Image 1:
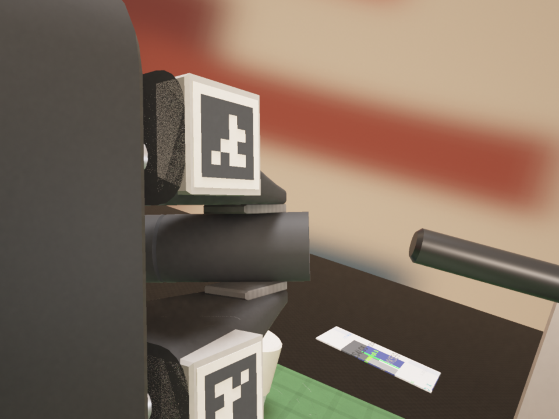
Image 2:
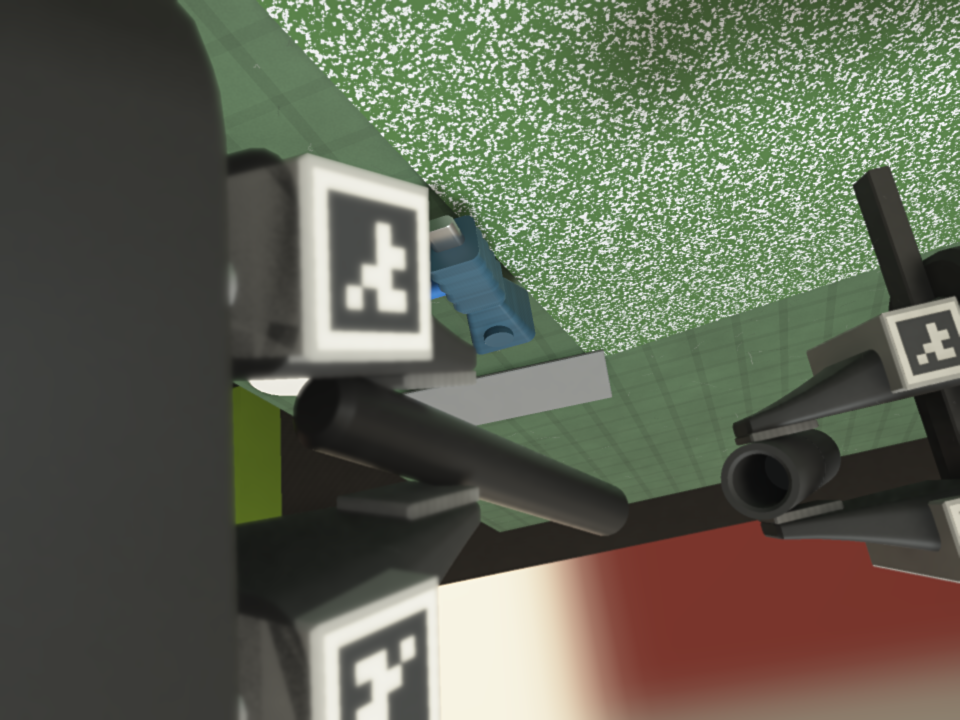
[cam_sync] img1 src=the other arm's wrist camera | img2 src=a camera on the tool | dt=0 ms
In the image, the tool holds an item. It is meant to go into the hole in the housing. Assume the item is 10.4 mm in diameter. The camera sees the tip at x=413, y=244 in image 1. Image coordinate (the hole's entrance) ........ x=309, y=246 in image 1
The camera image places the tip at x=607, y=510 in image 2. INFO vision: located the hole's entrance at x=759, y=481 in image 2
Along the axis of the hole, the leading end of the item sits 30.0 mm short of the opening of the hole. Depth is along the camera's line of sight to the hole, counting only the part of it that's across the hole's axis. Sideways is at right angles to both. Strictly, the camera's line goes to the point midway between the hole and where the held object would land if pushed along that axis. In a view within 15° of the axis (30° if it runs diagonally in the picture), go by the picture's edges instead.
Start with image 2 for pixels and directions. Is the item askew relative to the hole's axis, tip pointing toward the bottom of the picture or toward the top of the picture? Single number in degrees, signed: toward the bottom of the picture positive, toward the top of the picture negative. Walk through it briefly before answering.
Tip at x=607, y=510
50 mm back along its center line: x=470, y=460
If it were straight, that would be at x=474, y=558
The difference has a component of 91.6 px toward the top of the picture
At about 6.71 px/mm, that's 91.6 / 6.71 = 13.7 mm
Its rear end leans asin(13.7 / 50) = 16° that way, so its tip points toward the bottom of the picture
Final answer: 16
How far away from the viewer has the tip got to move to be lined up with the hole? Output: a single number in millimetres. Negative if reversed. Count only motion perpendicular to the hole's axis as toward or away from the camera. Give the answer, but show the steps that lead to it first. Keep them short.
Image 2: tip at x=607, y=510, hole at x=759, y=481
Image 1: tip at x=413, y=244, hole at x=309, y=246
Let g be the gap along the axis, d the offset away from image 2's camera, and s the offset downward in image 2
s ≈ -6.1 mm
In image 2 it looks 29.0 mm out along the axis: 0.24 g + 0.97 d + 0.07 s = 29.0
In image 1 it looks 30.2 mm out along the axis: 1.0 g + 0.01 d = 30.2
Solving: g = 30.0 mm, d = 22.9 mm
Final answer: -22.9
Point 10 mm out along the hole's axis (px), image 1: x=350, y=245
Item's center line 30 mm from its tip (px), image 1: x=517, y=272
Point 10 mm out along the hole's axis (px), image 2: x=748, y=486
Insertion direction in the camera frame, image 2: [0.54, 0.03, 0.84]
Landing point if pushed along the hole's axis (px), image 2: x=657, y=492
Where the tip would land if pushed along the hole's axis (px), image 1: x=309, y=245
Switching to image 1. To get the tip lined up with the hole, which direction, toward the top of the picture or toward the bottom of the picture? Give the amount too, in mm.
Down, 0.1 mm
